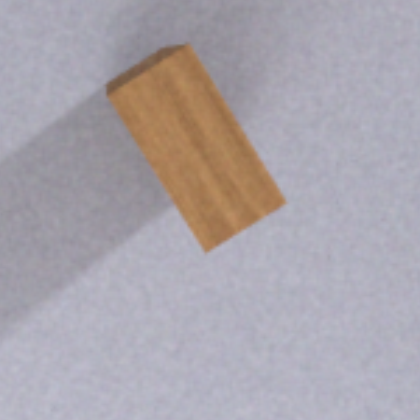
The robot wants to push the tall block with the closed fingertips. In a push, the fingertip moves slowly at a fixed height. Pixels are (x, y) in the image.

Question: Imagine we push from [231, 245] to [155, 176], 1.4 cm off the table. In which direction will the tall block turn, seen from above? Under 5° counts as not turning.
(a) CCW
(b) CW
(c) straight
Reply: b
